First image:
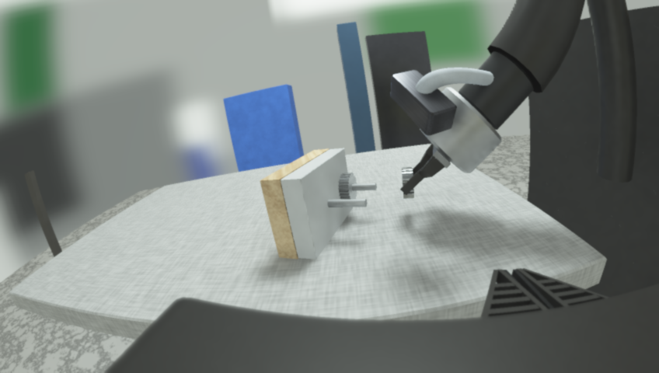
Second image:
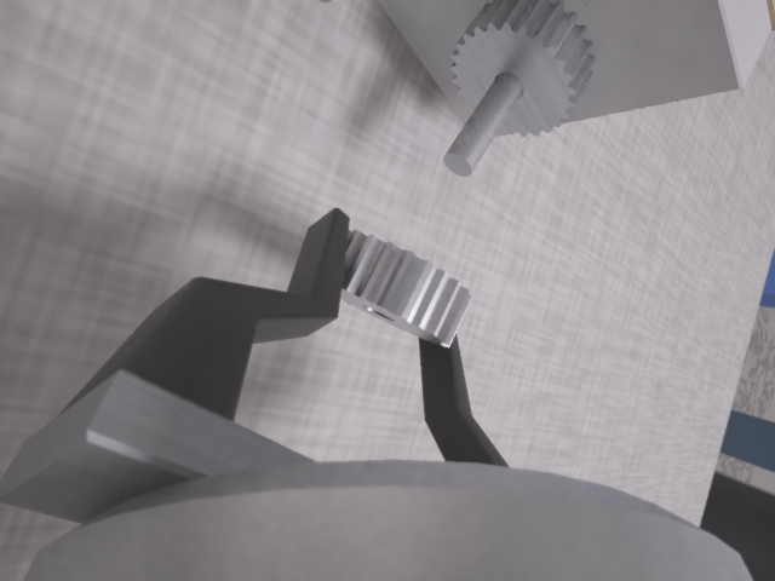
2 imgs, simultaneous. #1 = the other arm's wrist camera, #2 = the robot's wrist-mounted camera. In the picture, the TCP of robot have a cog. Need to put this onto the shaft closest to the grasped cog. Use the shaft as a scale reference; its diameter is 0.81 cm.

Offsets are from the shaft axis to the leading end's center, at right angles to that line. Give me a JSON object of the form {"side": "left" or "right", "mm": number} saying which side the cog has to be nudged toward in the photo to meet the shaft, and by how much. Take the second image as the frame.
{"side": "left", "mm": 1.7}
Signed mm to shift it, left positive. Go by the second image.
1.7 mm
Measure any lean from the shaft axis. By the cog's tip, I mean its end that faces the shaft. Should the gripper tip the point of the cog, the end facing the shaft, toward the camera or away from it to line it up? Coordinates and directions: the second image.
Away from it
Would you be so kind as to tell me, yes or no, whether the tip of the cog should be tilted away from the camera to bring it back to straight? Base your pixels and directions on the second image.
Yes
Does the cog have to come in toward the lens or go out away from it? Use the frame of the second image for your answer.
out
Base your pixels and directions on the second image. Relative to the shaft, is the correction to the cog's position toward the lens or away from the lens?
Away from the lens
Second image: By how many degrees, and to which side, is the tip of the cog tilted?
6.5° to the left
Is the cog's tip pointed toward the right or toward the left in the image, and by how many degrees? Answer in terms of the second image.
Toward the left, 6.5°
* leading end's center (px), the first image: (402, 183)
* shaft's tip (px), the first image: (375, 186)
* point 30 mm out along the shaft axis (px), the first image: (402, 185)
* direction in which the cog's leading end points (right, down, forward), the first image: [-0.97, 0.06, 0.25]
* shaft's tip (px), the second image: (457, 165)
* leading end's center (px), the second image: (400, 266)
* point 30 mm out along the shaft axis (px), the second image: (394, 263)
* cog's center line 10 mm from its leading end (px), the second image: (381, 306)
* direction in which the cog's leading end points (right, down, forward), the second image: [0.44, -0.89, 0.13]
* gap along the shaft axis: 30.5 mm
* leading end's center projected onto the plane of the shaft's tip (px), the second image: (466, 164)
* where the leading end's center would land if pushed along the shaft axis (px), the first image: (375, 184)
